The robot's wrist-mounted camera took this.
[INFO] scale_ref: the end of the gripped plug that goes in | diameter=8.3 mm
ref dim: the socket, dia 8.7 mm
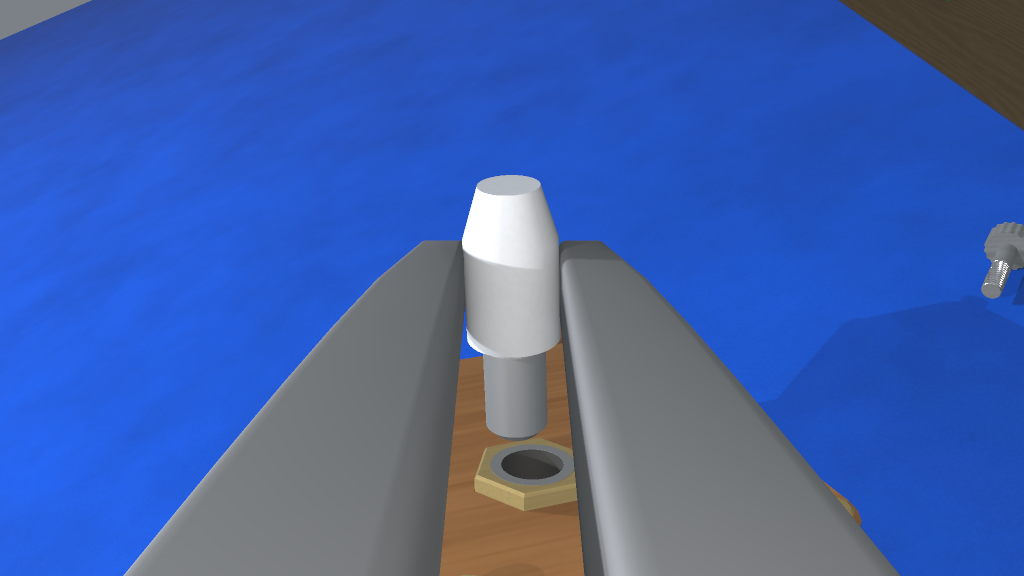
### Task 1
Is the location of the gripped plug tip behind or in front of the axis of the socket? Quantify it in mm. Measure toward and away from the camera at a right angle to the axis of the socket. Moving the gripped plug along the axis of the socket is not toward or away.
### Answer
2 mm in front
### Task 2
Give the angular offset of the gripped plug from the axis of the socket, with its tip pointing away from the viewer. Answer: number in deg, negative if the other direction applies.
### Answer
3
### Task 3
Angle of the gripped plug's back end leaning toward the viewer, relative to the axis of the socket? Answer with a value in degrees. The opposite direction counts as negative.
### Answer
3
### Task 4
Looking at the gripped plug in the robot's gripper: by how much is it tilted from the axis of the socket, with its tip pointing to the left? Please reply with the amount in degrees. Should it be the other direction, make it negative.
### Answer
-2
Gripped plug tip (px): (517, 430)
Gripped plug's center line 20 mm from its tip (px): (512, 294)
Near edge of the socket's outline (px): (532, 479)
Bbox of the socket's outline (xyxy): [501, 449, 563, 479]
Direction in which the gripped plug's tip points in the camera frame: [0.03, 0.92, 0.40]
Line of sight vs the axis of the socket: 61°
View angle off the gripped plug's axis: 60°
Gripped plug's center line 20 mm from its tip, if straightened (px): (517, 291)
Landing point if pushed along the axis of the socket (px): (517, 469)
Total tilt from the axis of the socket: 4°
